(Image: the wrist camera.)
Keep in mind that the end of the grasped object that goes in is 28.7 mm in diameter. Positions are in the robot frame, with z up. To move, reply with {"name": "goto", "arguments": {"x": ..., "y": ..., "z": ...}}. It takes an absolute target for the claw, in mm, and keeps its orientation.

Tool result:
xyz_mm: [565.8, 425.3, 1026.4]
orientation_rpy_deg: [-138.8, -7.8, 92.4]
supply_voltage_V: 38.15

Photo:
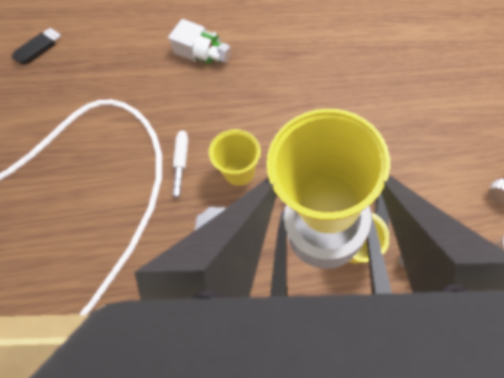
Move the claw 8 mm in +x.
{"name": "goto", "arguments": {"x": 573.8, "y": 425.3, "z": 1026.4}}
